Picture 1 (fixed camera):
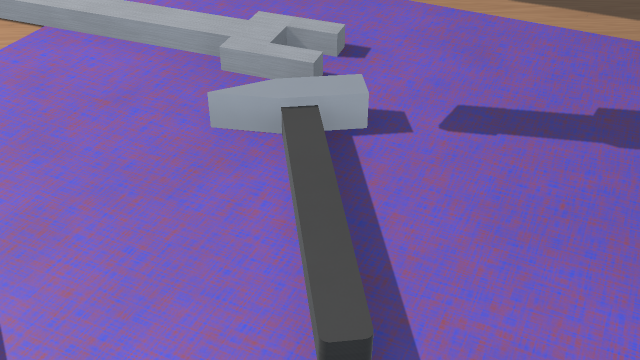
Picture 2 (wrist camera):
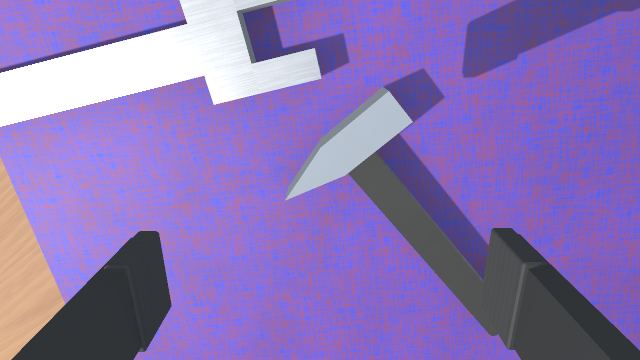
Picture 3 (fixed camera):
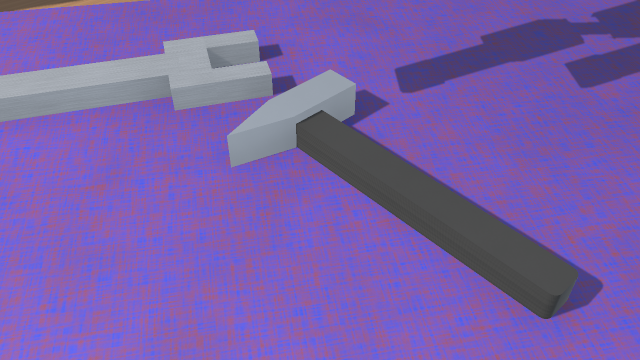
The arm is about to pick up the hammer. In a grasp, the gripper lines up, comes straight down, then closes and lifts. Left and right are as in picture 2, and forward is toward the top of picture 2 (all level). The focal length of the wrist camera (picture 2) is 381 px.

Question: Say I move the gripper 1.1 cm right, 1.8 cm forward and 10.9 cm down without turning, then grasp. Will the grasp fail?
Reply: No.

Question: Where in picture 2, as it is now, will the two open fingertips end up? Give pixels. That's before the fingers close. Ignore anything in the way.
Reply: (259, 128) and (429, 126)

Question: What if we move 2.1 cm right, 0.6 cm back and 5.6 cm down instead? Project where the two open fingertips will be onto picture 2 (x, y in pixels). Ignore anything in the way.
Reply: (266, 210) and (480, 208)

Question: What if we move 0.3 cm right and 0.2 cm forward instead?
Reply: (174, 265) and (494, 262)

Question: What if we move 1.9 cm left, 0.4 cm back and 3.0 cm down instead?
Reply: (149, 233) and (398, 231)
